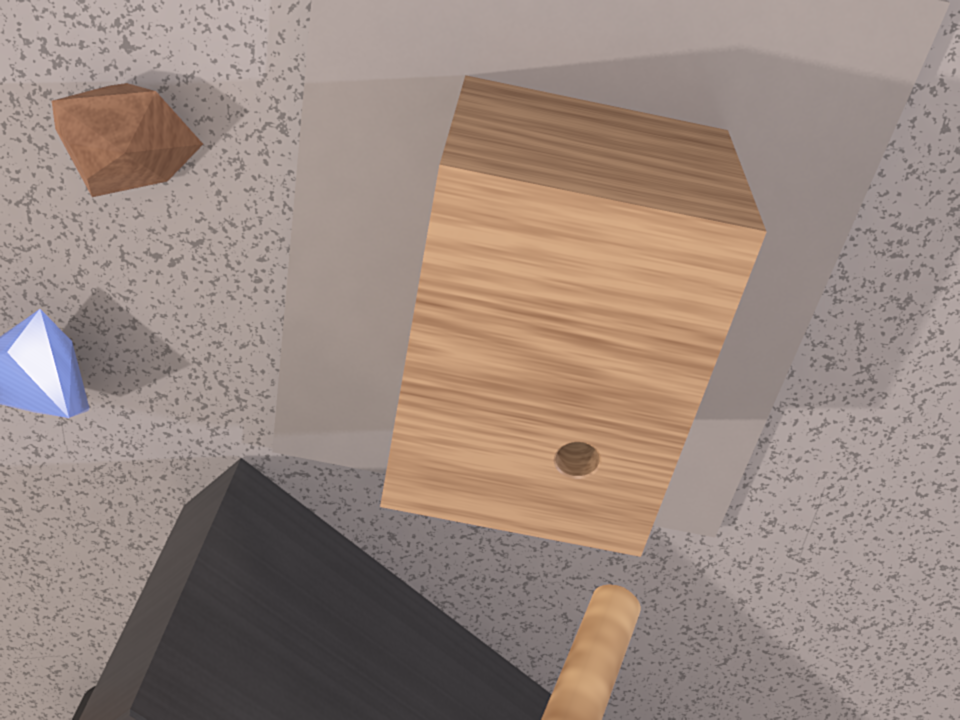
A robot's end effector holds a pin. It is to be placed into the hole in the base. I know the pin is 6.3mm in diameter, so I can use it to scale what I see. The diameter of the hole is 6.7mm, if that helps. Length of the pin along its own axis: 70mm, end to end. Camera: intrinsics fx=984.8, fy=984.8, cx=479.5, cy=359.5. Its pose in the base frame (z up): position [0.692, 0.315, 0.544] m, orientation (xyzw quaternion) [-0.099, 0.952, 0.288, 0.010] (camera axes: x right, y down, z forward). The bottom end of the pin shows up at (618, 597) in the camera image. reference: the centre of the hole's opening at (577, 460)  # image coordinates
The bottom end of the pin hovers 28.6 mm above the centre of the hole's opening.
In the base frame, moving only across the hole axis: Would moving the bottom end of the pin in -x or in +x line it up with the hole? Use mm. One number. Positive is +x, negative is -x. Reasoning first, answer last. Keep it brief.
Move right ≈ -5.1 mm, along [-0.96, -0.27, 0.00]
Move away from the camera ≈ 0.5 mm, along [-0.27, 0.96, 0.00]
x: -5.1 × -0.96 + 0.5 × -0.27 = 4.8 mm
Answer: 4.8
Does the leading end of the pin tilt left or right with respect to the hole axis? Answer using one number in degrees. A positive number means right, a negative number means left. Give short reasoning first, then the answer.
Leading end at (618, 597)
10 mm back along its center line: (595, 657)
If it were straight, that would be at (621, 660)
The difference has a component of 26.2 px left
At about 8.39 px/mm, that's 26.2 / 8.39 = 3.1 mm
Its back end leans asin(3.1 / 10) = 18° that way, so its leading end points right
Answer: 18
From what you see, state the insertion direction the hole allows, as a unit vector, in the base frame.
[0.00, 0.00, -1.00]
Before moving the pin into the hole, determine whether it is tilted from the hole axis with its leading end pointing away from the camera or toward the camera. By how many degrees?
1° toward
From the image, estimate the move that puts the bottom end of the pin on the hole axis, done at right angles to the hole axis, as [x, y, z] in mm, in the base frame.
[4.7, 1.9, 0.0]
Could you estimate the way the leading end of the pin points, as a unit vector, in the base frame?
[-0.30, -0.09, -0.95]
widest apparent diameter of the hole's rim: 44 px
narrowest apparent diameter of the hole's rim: 34 px
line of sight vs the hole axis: 39°
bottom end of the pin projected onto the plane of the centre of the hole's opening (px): (610, 457)
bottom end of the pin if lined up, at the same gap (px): (579, 600)
